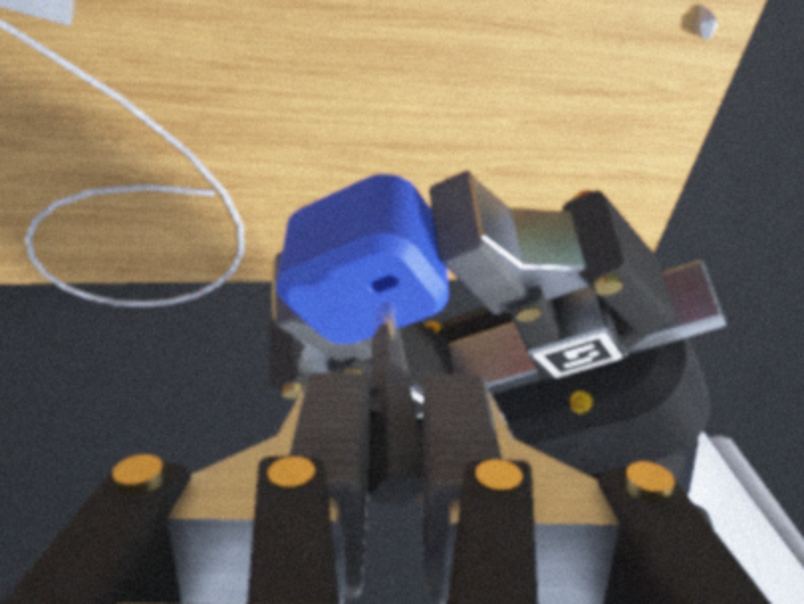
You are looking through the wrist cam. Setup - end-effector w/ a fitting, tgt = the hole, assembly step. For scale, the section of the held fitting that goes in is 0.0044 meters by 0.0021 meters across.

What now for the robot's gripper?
Swing the fitting's tail end 5° to the left and 3° further from the camera, pivoting on its tip. Turn it 31° clockwise, as seen from its tail end. Then guide it straight in.
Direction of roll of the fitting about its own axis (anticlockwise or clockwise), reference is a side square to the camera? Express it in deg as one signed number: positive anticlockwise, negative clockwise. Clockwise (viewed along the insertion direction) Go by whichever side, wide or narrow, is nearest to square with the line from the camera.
-31
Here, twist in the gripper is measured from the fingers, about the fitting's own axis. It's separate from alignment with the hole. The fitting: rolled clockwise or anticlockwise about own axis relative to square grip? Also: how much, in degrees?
Clockwise, 28°
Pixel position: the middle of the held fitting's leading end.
(383,309)
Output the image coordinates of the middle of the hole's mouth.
(383,284)
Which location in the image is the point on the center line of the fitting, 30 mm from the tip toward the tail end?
(398,487)
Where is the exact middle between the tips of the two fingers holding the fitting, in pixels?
(396,423)
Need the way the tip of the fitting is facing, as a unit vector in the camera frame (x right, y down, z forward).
[-0.08, -0.75, 0.66]
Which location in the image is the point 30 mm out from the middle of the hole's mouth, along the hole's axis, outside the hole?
(377,456)
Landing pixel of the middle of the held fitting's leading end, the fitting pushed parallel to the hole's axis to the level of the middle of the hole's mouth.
(384,284)
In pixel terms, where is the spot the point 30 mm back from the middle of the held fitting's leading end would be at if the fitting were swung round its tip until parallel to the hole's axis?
(377,494)
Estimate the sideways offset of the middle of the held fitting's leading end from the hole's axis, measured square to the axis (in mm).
0 mm
